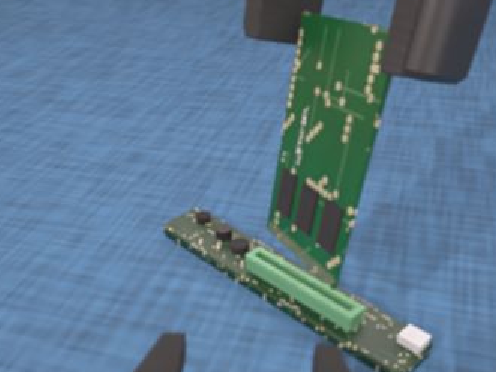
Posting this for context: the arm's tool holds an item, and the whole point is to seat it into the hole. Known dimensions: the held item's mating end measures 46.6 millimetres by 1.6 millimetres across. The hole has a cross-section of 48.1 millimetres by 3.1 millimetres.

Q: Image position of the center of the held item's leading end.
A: (297, 256)
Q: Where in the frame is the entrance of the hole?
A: (301, 278)
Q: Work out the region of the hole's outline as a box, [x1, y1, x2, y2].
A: [253, 250, 355, 310]
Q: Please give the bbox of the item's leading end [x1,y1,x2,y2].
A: [266, 228, 335, 289]
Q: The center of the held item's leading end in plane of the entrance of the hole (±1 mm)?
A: no
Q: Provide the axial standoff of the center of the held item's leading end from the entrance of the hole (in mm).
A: 17.3
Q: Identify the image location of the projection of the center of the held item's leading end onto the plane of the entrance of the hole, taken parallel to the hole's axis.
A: (297, 294)
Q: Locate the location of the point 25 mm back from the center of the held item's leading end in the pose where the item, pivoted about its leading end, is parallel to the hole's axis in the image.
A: (299, 190)
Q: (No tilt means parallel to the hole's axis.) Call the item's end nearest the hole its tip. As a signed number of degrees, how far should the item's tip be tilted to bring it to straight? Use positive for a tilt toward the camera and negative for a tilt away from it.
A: -13°
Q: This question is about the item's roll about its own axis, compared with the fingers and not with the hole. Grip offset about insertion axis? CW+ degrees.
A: +14°
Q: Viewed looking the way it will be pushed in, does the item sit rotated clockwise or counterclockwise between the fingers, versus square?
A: clockwise
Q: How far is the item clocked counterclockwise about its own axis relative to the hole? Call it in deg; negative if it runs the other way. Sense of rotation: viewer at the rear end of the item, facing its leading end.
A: -20
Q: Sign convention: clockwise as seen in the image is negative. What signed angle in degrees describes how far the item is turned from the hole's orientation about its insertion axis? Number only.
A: -20
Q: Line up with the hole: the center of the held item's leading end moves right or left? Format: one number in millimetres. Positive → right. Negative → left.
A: 1.5
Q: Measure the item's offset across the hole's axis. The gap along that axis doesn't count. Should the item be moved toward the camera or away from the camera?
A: away from the camera
